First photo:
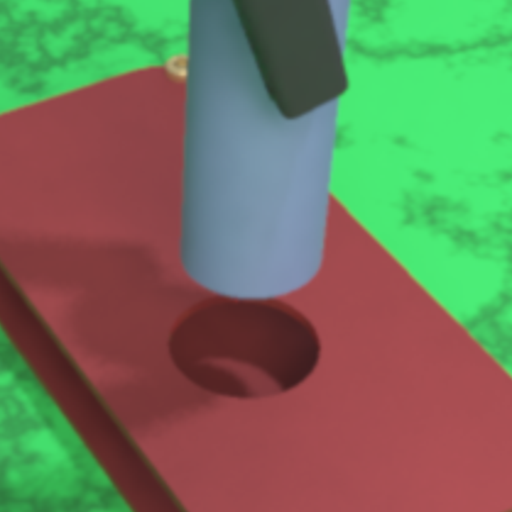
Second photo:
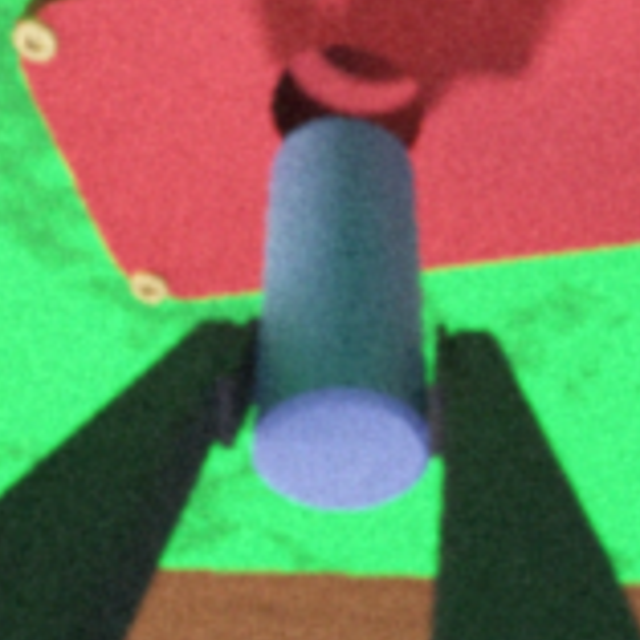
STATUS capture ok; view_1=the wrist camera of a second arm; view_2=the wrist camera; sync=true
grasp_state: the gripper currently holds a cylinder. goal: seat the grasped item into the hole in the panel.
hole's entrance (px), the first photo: [243, 344]
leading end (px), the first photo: [250, 260]
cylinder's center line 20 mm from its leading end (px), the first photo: [257, 157]
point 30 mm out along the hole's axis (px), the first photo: [258, 209]
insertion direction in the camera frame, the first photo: [0.04, 0.63, 0.77]
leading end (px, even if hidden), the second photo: [343, 176]
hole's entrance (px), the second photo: [347, 114]
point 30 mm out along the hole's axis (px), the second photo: [330, 219]
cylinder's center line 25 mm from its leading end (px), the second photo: [343, 274]
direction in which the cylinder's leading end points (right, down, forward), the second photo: [-0.08, -0.73, 0.68]
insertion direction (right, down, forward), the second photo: [0.01, -0.72, 0.69]
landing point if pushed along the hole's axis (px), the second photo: [353, 114]
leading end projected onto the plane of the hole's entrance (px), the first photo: [241, 340]
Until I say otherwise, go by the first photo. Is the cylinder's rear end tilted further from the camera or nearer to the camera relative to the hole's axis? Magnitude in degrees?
5° further
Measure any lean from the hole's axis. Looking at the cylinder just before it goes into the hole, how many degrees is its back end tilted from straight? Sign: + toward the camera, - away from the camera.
-5°
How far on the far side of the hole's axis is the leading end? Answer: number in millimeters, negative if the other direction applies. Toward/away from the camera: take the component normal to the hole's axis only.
+0.9
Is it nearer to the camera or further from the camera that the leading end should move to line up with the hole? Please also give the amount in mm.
0.9 mm nearer
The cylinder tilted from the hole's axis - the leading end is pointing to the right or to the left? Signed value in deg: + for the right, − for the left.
+2
